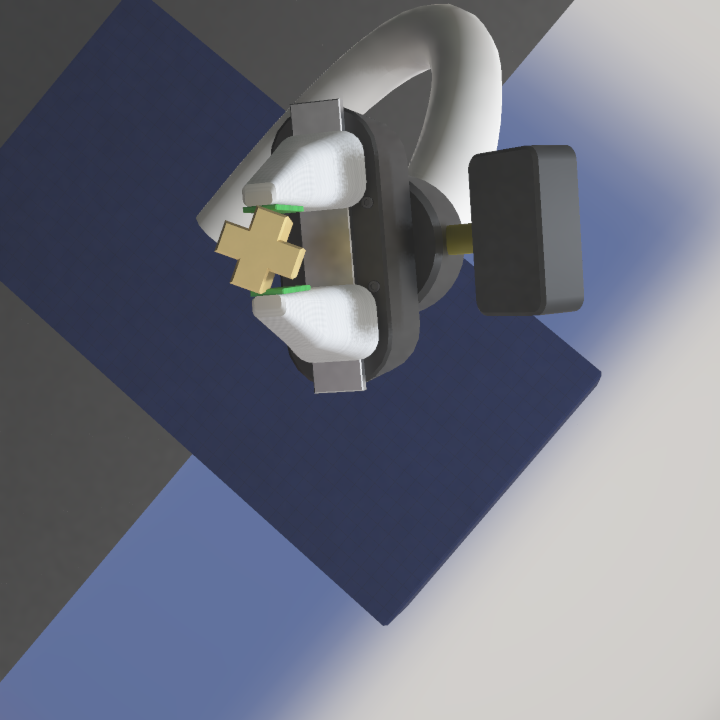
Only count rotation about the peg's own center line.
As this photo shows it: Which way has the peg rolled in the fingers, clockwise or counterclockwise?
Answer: Clockwise
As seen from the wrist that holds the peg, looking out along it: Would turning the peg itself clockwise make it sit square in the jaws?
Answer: Yes
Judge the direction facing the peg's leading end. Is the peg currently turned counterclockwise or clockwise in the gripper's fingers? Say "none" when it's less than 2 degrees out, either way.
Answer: Clockwise
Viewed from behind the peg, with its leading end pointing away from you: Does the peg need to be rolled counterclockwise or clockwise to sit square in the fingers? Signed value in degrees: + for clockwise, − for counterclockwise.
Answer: 24
